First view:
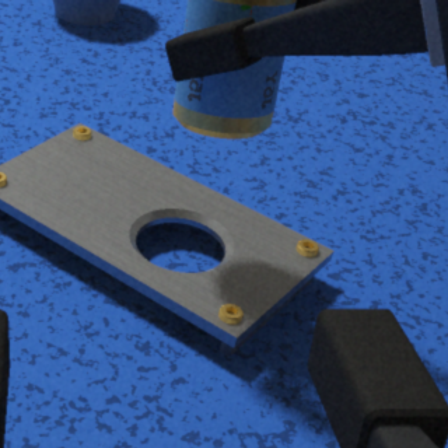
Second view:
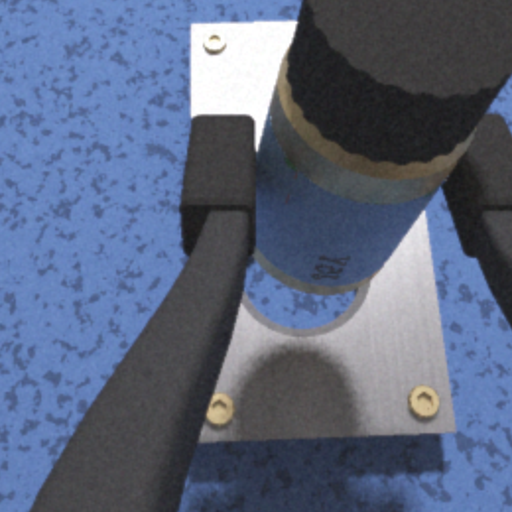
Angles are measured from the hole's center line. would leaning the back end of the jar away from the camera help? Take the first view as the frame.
no
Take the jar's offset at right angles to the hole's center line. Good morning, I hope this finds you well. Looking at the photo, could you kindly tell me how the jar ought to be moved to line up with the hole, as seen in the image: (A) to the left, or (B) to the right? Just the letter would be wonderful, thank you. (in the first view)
A
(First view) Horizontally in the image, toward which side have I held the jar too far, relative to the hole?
The right.
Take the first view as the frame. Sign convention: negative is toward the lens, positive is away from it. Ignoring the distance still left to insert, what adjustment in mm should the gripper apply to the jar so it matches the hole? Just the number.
2.1
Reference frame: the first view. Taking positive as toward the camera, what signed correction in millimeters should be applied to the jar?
-2.1 mm
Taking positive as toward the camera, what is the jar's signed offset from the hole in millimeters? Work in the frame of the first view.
+2.1 mm
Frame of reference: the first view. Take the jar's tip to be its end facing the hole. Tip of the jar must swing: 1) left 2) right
1
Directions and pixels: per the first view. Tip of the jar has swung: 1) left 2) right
2
